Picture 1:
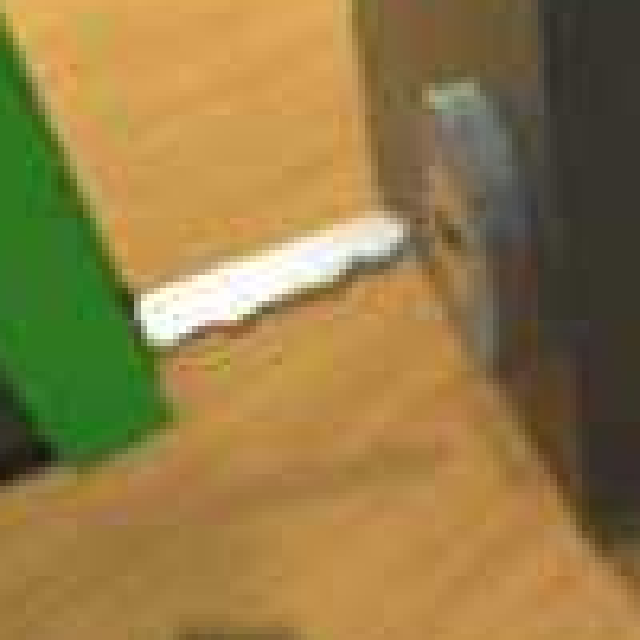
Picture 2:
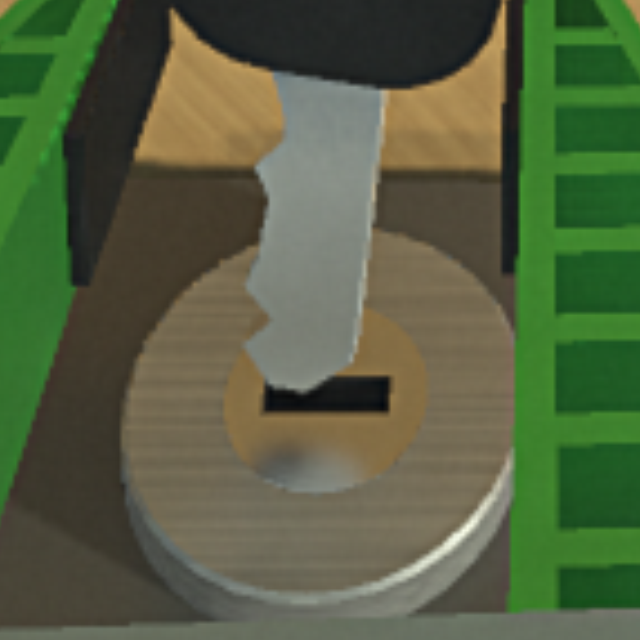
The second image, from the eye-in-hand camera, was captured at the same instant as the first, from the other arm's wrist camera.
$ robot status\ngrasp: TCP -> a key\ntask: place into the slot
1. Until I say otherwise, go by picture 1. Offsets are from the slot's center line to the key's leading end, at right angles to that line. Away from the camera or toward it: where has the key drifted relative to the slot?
Toward it
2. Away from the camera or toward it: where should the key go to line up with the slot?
Away from it
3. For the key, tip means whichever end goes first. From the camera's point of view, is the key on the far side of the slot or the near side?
The near side
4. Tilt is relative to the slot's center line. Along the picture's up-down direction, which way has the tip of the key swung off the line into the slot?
Upward
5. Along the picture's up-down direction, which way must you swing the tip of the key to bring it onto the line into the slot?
Downward
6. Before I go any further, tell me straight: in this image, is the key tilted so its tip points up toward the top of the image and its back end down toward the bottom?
Yes
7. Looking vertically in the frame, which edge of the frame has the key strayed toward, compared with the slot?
The top edge
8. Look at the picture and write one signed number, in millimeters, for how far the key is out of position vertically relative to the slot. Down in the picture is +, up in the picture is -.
-1 mm
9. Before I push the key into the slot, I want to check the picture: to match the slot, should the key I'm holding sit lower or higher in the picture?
lower
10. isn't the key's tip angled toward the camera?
yes
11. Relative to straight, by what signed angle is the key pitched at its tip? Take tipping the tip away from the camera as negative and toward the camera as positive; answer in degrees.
+8°
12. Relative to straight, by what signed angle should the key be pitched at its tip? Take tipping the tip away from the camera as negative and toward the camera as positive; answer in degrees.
-8°
